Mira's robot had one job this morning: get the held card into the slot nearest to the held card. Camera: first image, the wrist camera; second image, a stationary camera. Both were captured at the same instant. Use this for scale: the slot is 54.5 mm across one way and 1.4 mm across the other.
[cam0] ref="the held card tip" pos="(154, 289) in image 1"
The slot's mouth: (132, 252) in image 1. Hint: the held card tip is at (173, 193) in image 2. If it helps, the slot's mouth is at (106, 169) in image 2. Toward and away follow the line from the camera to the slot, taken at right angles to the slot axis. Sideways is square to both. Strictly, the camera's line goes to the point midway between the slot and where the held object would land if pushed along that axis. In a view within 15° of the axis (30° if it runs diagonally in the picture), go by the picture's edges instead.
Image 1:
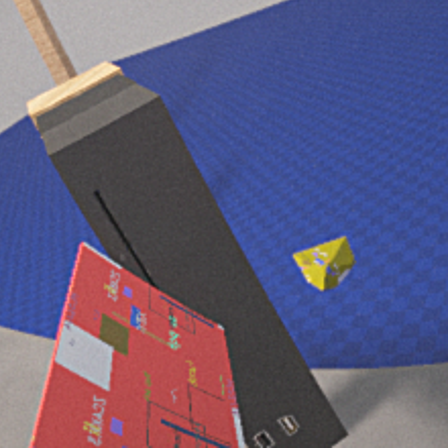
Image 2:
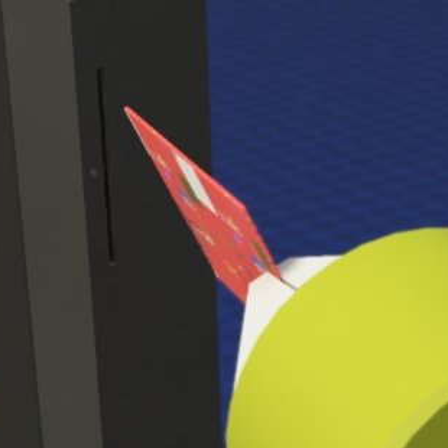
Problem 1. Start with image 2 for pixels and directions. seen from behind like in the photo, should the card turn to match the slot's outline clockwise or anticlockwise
clockwise

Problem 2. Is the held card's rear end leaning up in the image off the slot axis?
no

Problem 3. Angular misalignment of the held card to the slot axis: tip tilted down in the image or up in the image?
up

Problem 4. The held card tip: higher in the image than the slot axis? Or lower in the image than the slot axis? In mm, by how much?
1.0 mm higher

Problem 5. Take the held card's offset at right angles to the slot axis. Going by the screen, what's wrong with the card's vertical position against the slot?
It's high

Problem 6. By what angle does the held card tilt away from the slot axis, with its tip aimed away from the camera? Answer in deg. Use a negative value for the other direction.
15

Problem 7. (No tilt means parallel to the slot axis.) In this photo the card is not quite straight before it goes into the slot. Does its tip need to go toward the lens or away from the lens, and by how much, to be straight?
Toward the lens, 15°
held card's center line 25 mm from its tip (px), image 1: (154, 340)
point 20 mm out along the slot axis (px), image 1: (146, 276)
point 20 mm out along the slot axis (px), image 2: (148, 187)
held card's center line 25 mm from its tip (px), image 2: (204, 223)
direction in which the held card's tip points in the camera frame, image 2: [-0.32, -0.45, 0.84]
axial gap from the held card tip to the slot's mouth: 31.7 mm
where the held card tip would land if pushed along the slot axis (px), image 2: (106, 165)
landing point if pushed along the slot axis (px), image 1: (131, 249)

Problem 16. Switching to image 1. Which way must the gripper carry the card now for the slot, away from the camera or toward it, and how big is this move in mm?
Away from the camera, 1.2 mm.

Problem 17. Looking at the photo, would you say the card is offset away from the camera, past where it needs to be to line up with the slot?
No
